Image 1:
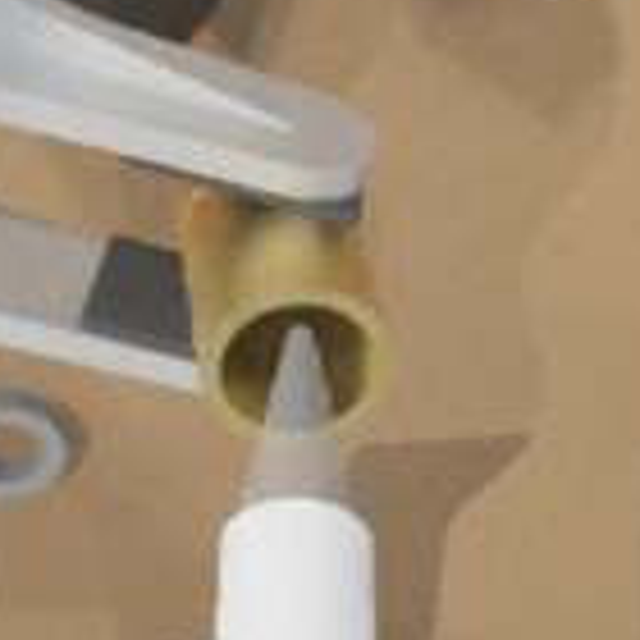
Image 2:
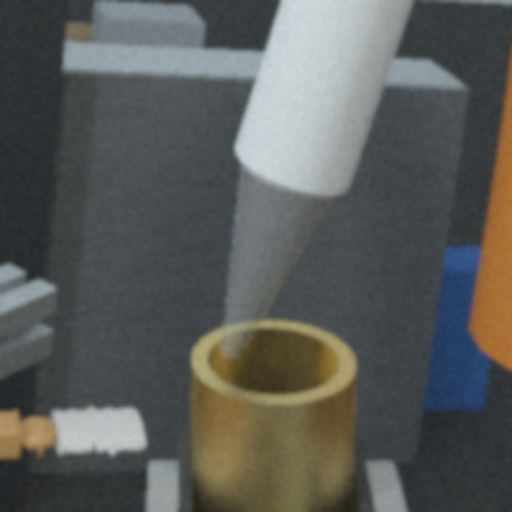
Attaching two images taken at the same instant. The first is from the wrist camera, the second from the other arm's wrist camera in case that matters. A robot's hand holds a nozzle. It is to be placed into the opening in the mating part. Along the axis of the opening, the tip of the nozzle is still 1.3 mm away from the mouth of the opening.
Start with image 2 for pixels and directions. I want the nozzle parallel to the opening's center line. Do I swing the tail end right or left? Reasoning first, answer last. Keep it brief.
Tip at (230, 352)
30 mm back along its center line: (319, 84)
If it were straight, that would be at (232, 67)
The difference has a component of 87.0 px right
At about 10.23 px/mm, that's 87.0 / 10.23 = 8.5 mm
Its tail end leans asin(8.5 / 30) = 16° that way, so its tip points left
=> Left
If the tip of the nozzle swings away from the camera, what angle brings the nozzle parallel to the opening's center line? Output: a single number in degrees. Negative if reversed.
-3
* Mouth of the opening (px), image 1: (297, 368)
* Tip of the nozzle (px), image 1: (301, 333)
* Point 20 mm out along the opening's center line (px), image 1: (328, 519)
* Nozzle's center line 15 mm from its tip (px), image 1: (298, 477)
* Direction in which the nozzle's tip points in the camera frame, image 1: [0.05, -0.73, 0.68]
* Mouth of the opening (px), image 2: (273, 359)
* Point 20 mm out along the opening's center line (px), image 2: (275, 173)
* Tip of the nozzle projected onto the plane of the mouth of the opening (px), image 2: (230, 364)
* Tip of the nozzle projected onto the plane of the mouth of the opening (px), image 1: (299, 324)
